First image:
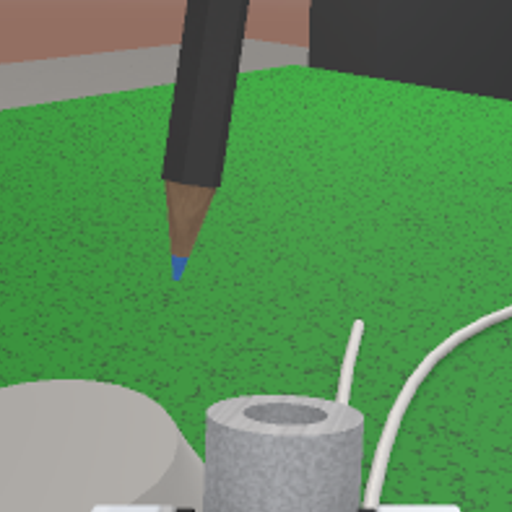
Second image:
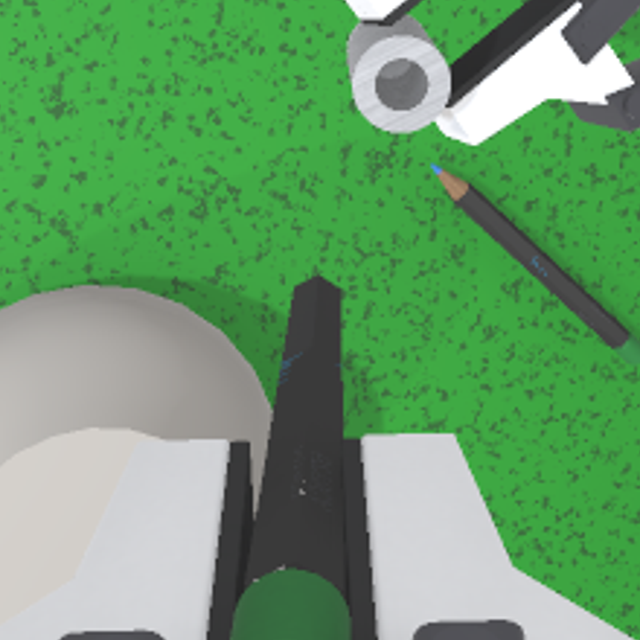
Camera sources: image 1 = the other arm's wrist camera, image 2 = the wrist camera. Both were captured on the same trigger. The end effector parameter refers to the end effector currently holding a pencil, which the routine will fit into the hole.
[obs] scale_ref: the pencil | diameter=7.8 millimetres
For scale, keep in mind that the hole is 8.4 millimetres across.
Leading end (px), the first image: (176, 279)
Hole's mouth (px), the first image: (285, 413)
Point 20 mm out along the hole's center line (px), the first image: (294, 210)
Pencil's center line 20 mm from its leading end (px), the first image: (199, 124)
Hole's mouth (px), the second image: (401, 85)
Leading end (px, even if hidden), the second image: (318, 277)
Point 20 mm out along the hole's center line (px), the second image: (413, 114)
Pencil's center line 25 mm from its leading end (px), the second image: (314, 329)
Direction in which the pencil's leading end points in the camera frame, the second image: [0.02, -0.11, 0.99]
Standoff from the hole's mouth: 9.7 mm
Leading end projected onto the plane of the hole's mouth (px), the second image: (318, 254)
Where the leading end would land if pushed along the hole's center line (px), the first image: (173, 354)

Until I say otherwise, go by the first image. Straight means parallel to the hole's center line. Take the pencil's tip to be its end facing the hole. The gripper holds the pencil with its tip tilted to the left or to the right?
The tip is tilted to the left.

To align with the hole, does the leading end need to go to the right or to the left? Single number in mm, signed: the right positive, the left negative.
+12.7

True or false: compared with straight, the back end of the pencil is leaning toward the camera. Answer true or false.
true

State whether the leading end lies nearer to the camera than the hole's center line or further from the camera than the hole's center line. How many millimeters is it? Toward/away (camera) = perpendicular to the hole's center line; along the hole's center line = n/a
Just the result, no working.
Further, 28.2 mm

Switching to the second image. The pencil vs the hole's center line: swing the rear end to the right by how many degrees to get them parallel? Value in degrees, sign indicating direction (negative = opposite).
+0.1
